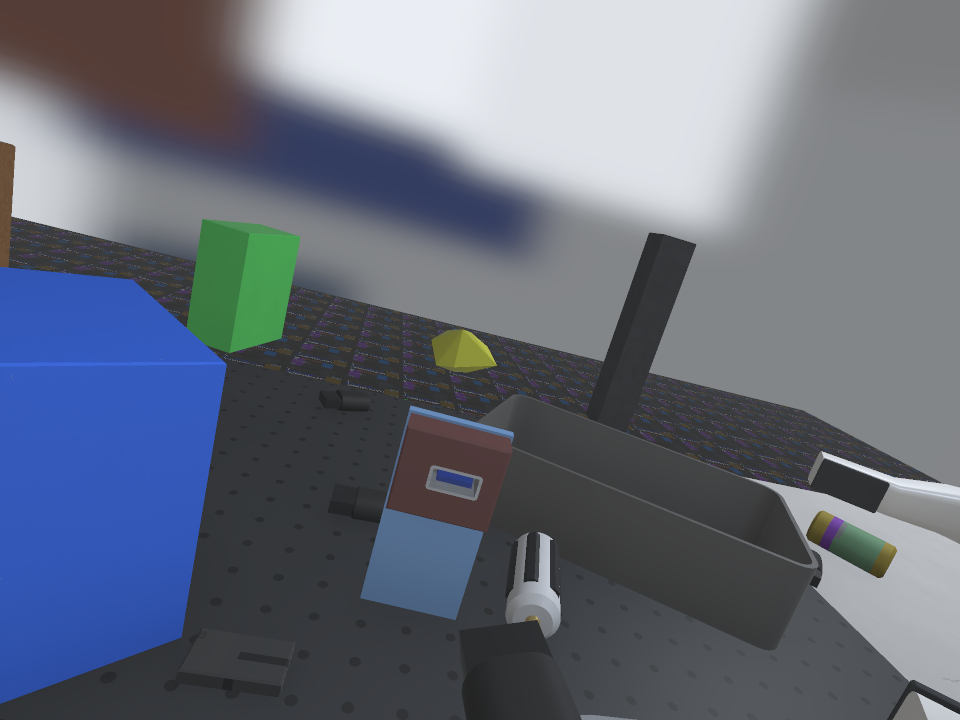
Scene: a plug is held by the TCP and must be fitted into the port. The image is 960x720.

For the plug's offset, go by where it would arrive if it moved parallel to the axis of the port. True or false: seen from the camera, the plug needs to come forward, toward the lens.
False

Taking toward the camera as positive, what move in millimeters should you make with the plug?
-6 mm

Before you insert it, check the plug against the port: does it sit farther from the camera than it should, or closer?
Closer

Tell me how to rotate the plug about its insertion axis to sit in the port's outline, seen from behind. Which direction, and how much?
Clockwise, 16 degrees

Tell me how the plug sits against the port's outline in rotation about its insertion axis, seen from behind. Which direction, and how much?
Counterclockwise, 16 degrees

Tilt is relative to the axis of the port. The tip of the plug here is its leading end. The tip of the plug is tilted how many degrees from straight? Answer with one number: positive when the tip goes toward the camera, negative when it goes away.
-3°

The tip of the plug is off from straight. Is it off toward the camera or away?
away

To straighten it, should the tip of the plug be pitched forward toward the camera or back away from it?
The tip should be pitched forward toward the camera.

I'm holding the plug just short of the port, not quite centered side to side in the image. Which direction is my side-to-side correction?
Leftward.

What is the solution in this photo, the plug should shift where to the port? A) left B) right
A

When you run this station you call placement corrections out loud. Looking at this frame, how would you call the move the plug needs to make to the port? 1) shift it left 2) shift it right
1

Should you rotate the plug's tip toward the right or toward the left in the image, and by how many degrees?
Toward the right, 9°

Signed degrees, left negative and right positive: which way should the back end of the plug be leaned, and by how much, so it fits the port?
-9°

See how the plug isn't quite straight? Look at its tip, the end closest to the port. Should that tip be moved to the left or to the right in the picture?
Right
